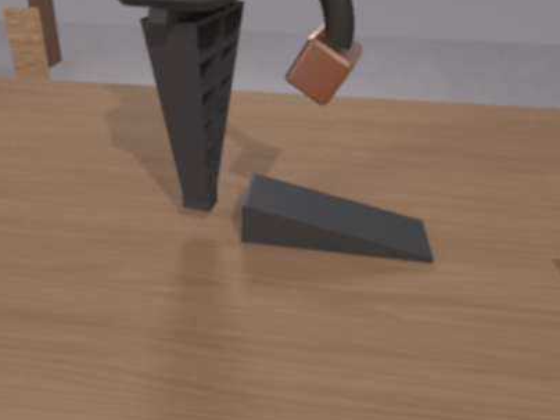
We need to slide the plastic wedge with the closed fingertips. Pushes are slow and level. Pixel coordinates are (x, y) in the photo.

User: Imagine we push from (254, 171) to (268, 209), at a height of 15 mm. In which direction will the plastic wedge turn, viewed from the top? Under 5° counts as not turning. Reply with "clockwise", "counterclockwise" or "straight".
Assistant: counterclockwise
